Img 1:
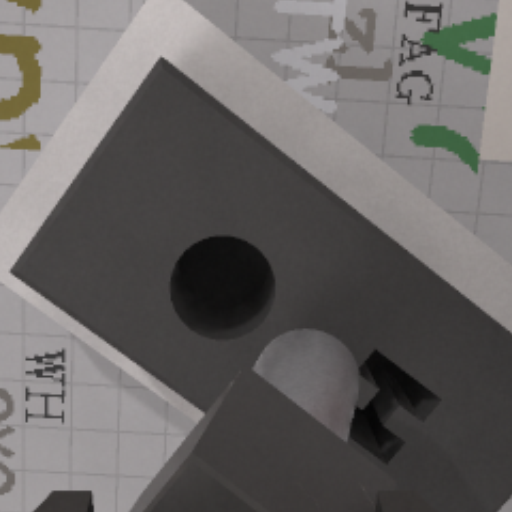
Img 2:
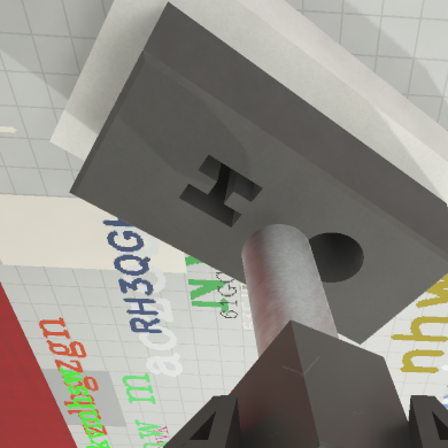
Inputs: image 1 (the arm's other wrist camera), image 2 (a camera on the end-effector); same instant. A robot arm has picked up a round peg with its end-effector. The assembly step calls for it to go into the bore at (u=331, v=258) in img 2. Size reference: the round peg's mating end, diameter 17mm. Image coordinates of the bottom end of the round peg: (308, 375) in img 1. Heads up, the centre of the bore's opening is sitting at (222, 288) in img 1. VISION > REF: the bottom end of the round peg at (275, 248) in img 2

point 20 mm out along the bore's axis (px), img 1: (221, 312)
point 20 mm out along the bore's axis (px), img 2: (331, 309)
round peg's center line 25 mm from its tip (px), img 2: (291, 315)
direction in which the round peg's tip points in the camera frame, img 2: [-0.20, -0.68, 0.71]
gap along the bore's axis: 10.9 mm
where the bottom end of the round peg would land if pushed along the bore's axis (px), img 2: (277, 222)
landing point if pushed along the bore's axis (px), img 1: (303, 359)
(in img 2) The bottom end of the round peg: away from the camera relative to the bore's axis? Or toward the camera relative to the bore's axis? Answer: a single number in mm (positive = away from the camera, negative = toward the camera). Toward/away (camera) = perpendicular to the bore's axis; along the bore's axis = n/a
-11.6
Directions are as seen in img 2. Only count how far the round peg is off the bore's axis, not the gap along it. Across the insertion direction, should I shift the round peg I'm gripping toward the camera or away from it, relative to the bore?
I should shift it away from the camera.
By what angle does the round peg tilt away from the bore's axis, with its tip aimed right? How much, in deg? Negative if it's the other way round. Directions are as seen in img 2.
-11
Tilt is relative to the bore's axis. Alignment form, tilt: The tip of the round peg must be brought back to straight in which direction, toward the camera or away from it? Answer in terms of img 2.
The tip must be brought back 4° toward the camera.
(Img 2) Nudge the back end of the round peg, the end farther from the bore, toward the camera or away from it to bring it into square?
Away from it
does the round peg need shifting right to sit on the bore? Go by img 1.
no
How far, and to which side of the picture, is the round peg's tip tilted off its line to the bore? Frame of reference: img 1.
11° to the right
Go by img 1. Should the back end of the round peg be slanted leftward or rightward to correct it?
It should be slanted rightward.
